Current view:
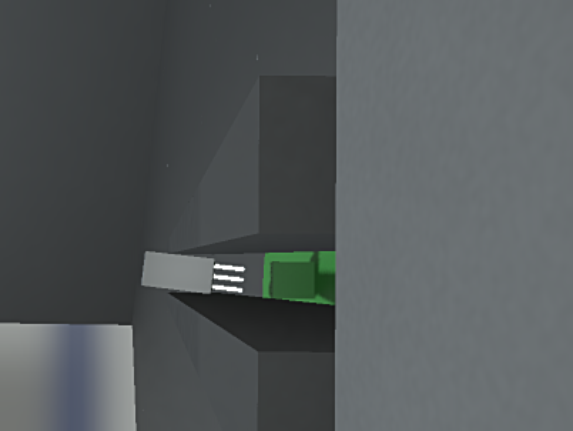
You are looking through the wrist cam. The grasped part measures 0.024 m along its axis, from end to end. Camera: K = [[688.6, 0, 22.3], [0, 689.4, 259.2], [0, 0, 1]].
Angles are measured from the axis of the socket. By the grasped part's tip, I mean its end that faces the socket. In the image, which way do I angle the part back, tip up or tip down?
Tip up
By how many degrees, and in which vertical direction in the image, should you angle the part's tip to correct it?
6° up
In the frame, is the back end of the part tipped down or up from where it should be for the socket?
up
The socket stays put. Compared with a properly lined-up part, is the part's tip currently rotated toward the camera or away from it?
The tip is rotated 8° toward the camera.
